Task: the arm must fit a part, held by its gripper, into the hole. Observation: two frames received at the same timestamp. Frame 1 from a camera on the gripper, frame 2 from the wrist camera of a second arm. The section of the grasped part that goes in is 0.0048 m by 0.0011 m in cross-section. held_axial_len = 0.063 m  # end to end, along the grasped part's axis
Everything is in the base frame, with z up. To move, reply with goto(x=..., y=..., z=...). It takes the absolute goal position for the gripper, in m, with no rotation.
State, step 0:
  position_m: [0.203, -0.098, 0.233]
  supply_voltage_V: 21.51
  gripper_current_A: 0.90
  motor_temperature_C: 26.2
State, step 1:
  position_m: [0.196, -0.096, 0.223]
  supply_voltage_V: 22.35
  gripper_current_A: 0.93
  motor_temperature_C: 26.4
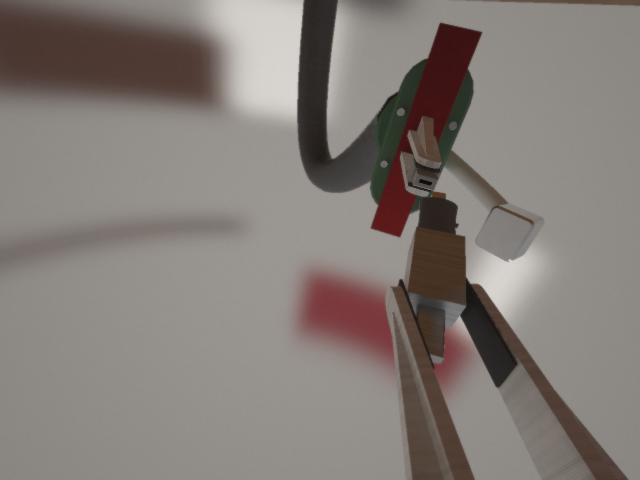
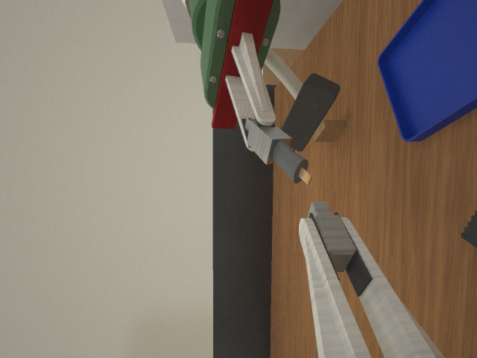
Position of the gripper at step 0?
[0.203, -0.098, 0.233]
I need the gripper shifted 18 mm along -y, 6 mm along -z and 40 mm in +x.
goto(x=0.236, y=-0.114, z=0.217)
